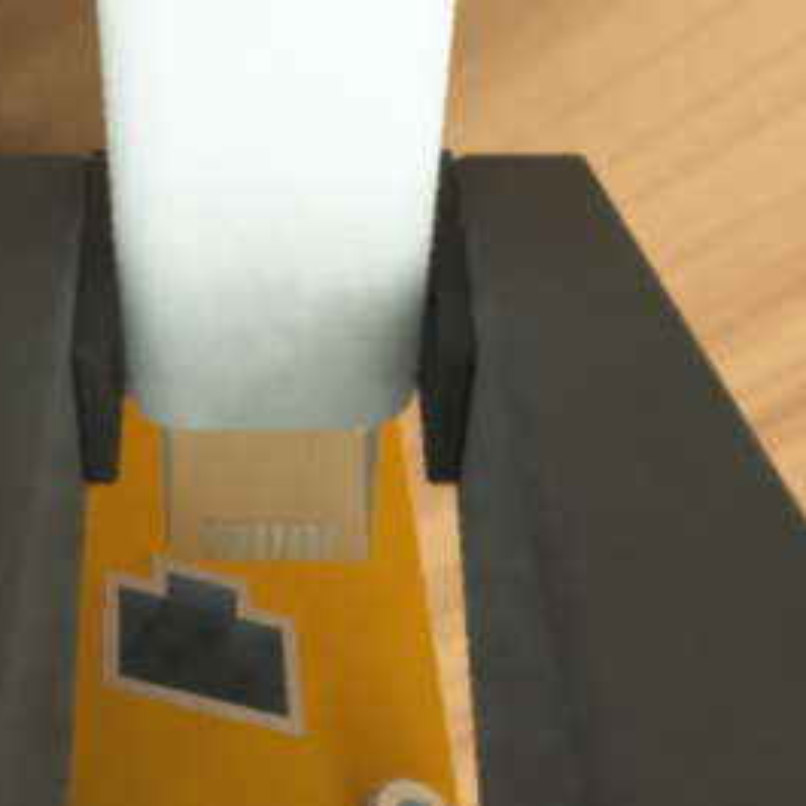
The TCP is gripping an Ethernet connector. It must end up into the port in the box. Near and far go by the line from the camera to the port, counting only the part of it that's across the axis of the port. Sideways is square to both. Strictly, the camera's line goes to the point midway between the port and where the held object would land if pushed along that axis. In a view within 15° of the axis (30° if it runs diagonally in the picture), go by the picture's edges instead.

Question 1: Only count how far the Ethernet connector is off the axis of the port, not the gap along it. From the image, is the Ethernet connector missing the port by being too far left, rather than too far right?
Yes
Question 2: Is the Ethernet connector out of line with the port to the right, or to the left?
left
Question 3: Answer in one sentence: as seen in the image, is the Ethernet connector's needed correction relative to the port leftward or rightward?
Its needed correction is rightward.
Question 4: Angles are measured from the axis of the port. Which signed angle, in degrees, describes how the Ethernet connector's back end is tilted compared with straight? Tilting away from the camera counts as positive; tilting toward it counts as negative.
-18°
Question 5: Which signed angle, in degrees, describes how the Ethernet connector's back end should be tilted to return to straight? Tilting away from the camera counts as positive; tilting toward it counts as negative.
+18°
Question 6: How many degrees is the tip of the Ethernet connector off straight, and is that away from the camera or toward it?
18°, away from the camera
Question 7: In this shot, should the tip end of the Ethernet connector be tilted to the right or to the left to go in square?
It should be tilted to the left.
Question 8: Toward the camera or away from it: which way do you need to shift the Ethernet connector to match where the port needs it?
Away
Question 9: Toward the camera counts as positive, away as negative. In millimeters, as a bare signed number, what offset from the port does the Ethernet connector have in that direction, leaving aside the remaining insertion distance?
1.0
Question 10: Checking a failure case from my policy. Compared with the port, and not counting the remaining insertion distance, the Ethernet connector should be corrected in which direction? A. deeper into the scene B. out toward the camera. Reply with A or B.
A
